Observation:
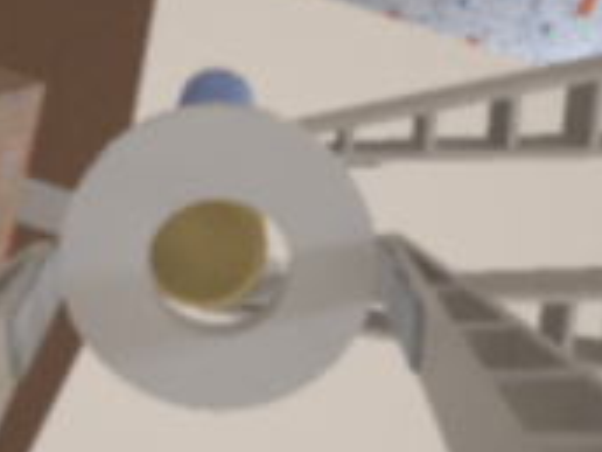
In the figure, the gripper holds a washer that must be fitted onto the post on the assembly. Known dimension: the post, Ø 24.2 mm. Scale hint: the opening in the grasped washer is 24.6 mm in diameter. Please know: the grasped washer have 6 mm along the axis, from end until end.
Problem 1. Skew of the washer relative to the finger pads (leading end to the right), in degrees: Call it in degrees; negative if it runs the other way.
0
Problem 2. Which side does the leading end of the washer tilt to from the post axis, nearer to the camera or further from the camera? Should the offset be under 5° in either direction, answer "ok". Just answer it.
ok
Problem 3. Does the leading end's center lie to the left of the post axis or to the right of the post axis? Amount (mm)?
right, 3.1 mm
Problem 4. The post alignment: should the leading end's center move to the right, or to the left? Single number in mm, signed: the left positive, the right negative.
3.1
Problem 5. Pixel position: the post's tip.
[201, 250]
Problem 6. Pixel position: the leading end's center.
[218, 258]
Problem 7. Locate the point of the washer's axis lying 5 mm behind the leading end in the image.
[218, 267]
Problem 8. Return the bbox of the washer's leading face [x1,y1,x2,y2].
[65, 103, 372, 393]
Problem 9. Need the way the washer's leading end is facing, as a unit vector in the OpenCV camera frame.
[0.02, -0.38, 0.92]
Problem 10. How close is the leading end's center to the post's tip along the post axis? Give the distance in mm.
6.2 mm
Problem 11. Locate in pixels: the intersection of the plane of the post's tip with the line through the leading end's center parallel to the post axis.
[218, 247]
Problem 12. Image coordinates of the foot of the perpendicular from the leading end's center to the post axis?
[200, 261]
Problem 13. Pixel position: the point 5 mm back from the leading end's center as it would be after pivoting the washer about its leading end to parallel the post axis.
[218, 267]
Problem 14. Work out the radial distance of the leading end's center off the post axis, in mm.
3.2 mm
